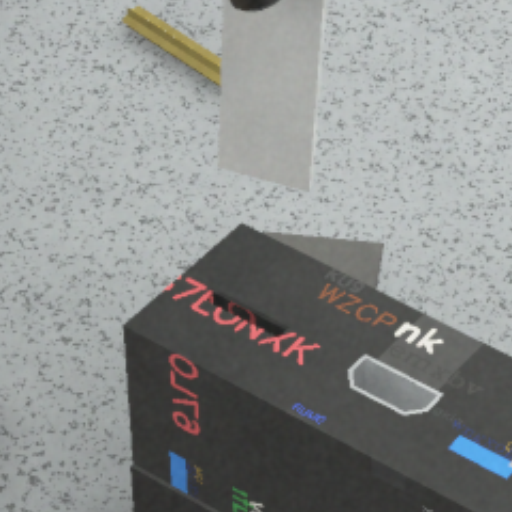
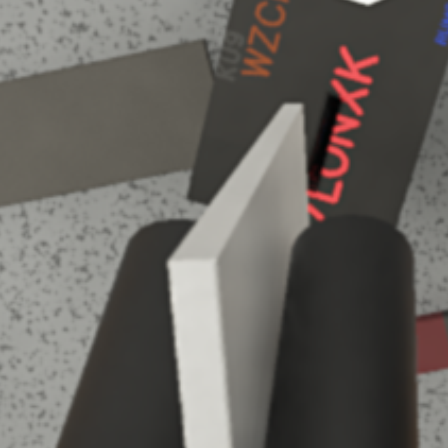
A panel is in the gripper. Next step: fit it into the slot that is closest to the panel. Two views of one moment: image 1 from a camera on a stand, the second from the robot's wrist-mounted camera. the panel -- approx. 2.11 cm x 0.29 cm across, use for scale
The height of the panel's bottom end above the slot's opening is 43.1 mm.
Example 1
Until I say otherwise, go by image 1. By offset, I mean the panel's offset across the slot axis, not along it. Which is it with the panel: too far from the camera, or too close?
Too close to the camera, 1.7 mm.

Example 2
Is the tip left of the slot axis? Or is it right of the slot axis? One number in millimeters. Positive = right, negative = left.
5.1

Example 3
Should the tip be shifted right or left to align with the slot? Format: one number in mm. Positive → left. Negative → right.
5.1

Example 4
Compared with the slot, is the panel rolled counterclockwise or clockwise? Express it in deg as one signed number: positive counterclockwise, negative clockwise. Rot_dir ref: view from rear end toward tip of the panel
18

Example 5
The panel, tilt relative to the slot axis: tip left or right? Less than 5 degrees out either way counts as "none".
none

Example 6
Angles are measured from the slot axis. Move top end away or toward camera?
away

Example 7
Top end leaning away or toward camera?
toward
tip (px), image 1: (265, 176)
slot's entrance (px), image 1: (245, 312)
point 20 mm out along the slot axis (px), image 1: (243, 249)
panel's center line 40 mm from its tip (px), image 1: (272, 38)
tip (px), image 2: (297, 168)
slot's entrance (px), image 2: (321, 145)
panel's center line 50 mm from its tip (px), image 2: (270, 240)
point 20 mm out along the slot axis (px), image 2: (312, 167)
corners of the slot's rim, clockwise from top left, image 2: (327, 94), (343, 98), (315, 194), (301, 190)
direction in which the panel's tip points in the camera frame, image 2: [-0.05, -0.26, 0.96]
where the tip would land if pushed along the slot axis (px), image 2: (320, 120)
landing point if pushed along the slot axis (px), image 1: (266, 317)
